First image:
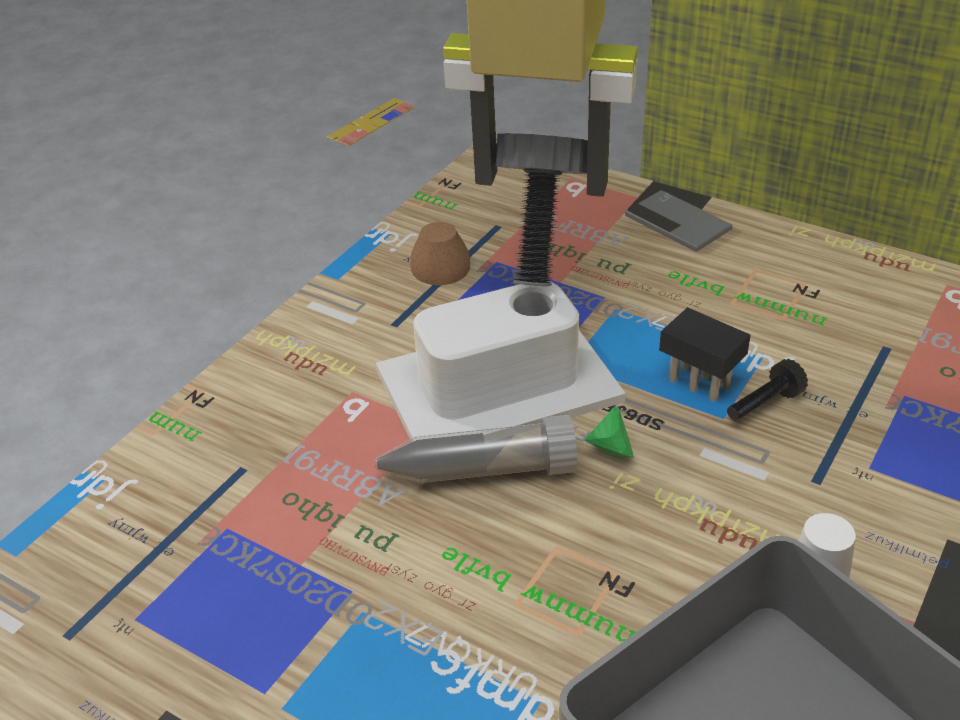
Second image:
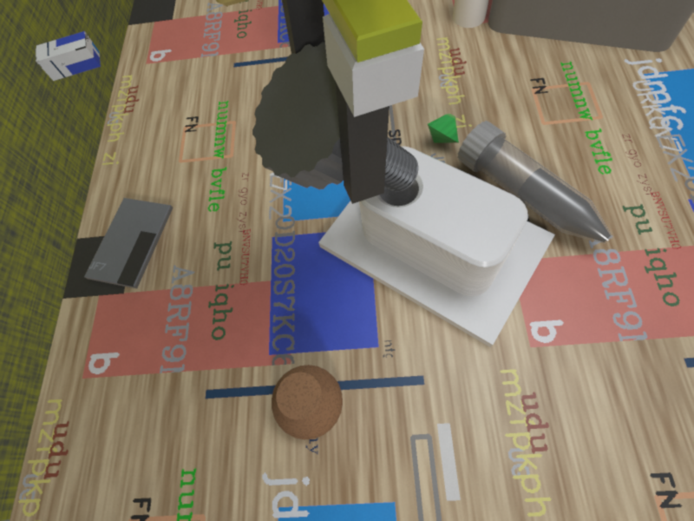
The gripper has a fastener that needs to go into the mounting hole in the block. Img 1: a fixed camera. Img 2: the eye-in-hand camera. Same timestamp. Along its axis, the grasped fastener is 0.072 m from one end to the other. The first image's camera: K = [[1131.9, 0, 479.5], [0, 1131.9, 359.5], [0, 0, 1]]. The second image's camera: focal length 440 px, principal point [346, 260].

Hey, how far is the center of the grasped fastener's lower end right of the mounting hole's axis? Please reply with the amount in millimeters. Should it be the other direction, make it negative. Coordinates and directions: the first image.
0

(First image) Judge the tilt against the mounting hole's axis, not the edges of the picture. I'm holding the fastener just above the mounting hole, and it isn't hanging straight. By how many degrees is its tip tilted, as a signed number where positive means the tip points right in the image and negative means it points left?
-5.4°

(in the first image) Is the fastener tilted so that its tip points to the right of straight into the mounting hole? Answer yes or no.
no

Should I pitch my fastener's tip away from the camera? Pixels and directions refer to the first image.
Yes.

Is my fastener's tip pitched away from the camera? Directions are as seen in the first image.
No.

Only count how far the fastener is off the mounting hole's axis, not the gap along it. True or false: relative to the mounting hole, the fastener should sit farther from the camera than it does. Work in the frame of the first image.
True
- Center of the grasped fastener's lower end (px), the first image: [532, 284]
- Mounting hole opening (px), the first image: [533, 301]
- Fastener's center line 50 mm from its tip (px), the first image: [541, 183]
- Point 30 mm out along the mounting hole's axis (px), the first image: [532, 252]
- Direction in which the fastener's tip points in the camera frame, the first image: [-0.08, 0.99, 0.14]
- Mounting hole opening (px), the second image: [398, 186]
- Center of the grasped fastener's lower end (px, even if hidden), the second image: [400, 172]
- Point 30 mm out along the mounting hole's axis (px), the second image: [399, 147]
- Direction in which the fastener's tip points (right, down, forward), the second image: [0.58, 0.14, 0.80]
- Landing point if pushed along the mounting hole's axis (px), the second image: [400, 185]
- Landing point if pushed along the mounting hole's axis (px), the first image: [532, 302]
